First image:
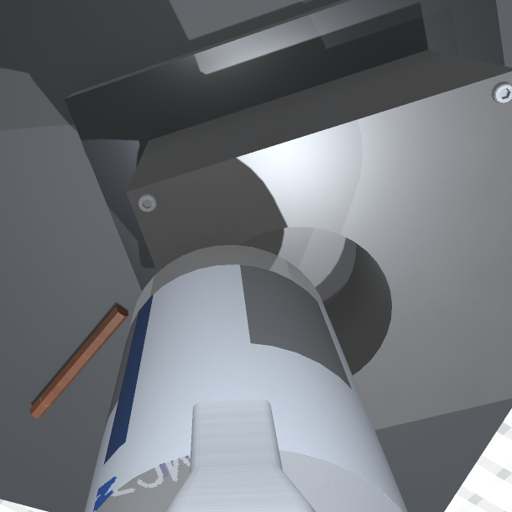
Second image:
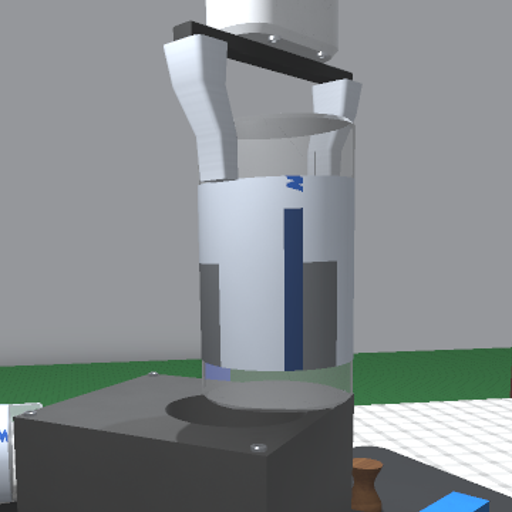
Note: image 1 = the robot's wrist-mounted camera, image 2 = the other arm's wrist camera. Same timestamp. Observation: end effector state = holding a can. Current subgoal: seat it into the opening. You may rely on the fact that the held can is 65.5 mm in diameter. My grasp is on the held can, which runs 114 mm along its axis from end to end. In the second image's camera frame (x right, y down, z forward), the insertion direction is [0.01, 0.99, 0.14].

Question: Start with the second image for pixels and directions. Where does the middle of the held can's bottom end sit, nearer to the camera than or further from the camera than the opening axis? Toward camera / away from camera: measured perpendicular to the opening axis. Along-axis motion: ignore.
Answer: nearer
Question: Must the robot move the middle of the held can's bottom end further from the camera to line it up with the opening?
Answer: yes
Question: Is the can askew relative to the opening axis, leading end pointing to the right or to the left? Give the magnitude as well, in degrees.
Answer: 1° right
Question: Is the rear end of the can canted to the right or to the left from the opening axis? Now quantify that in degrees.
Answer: 1° left
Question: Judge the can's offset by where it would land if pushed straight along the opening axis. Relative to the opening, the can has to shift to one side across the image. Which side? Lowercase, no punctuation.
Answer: left
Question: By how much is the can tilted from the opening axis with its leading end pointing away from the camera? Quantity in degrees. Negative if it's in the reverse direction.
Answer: 1
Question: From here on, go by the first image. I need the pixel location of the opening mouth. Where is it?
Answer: (294, 315)
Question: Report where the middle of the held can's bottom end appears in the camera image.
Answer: (228, 332)
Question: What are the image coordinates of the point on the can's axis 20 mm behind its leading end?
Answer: (231, 367)
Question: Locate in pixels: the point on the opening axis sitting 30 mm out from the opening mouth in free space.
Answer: (309, 366)
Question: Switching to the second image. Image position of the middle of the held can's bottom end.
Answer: (276, 394)
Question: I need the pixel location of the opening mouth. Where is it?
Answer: (235, 408)
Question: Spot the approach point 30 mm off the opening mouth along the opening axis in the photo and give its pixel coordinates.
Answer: (235, 345)
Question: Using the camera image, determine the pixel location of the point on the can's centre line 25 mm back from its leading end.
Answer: (275, 339)
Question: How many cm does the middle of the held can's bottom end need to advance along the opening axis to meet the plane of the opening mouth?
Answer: 1.00 cm
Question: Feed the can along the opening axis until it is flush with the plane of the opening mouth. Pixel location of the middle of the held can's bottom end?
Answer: (276, 416)
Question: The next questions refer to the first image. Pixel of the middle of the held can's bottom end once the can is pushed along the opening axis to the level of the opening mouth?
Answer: (227, 317)
